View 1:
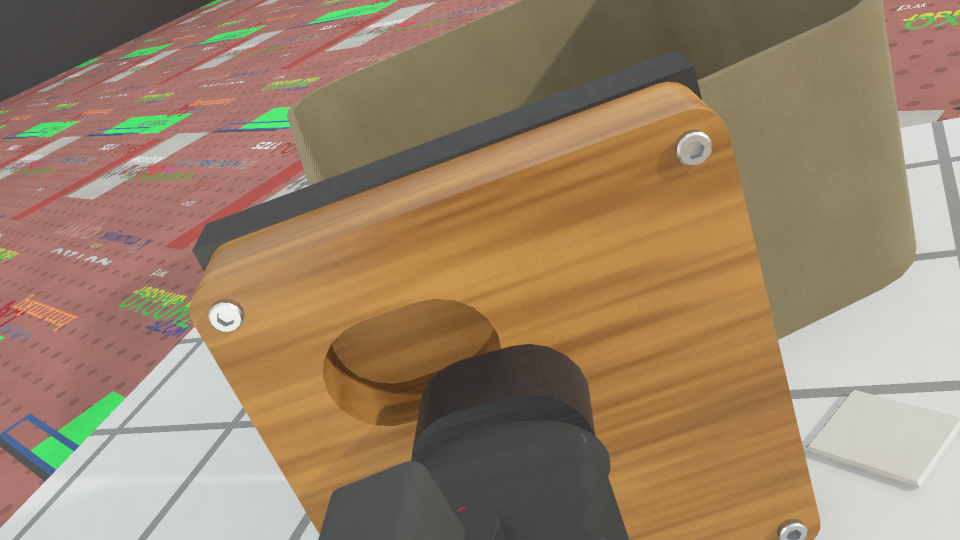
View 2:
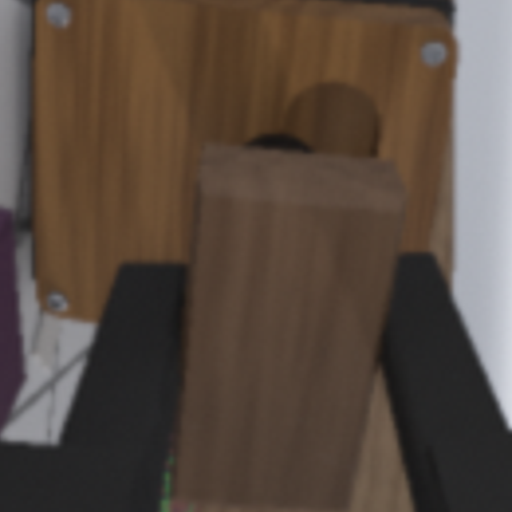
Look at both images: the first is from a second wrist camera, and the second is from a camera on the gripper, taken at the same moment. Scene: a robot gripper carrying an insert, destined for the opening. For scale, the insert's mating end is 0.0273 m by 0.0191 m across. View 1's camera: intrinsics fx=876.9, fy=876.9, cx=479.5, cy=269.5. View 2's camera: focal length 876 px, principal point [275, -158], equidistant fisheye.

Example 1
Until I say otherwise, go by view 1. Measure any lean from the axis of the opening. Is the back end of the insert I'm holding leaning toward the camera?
Yes.
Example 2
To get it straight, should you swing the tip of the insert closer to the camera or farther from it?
closer
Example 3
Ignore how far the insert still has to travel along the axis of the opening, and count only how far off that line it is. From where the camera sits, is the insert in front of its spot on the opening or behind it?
behind
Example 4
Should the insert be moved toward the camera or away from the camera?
toward the camera
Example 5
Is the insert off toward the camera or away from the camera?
away from the camera
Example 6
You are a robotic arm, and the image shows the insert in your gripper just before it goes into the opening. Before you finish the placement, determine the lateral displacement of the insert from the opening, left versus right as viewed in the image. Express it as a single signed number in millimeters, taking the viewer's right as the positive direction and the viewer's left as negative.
+14 mm
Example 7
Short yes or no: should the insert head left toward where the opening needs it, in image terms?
Yes
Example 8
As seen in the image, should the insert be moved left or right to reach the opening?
Left
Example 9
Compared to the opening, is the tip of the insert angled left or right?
Right.
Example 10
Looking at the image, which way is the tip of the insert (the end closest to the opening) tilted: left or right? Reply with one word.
right
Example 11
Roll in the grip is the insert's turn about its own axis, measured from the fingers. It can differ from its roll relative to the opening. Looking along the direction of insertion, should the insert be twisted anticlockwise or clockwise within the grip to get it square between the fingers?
anticlockwise
